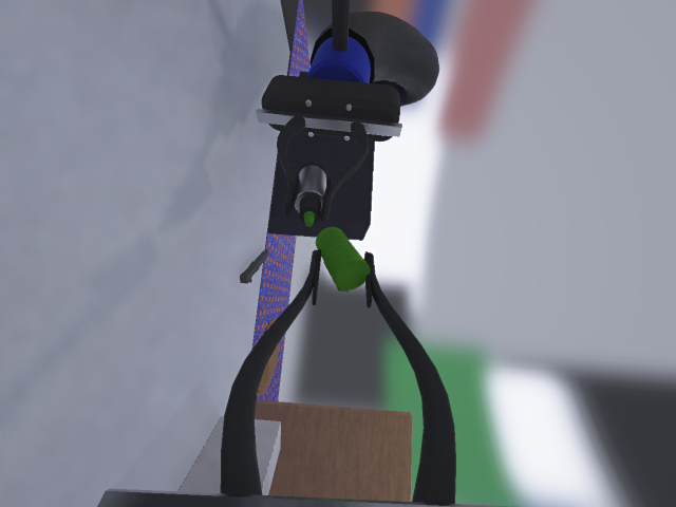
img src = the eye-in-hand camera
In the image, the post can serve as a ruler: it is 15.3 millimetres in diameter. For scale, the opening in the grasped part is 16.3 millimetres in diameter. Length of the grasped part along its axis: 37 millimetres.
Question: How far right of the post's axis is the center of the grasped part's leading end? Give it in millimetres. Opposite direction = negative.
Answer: +14
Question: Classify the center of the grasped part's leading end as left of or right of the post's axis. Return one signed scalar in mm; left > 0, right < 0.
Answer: -14
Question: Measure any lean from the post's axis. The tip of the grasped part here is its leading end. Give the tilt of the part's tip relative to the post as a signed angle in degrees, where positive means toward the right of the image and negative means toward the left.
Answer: -17°
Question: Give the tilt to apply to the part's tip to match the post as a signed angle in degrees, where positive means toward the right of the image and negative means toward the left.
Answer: +17°
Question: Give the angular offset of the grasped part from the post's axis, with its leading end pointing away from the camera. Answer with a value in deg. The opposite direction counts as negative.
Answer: +10
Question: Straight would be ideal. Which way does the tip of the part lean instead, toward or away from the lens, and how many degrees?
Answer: Away from the lens, 10°
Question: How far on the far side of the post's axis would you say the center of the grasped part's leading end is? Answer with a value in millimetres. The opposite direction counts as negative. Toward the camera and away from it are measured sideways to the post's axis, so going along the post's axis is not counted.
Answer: +4
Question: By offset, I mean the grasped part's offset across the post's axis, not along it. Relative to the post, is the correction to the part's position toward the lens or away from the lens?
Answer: Toward the lens
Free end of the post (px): [308, 224]
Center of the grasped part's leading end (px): [330, 240]
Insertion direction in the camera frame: [-0.04, -0.69, 0.72]
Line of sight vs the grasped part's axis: 36°
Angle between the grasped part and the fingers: 24°
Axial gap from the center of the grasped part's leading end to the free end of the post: 10 mm
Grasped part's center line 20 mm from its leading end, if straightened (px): [330, 263]
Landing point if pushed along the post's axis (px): [329, 230]
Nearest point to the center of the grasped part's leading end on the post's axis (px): [308, 234]
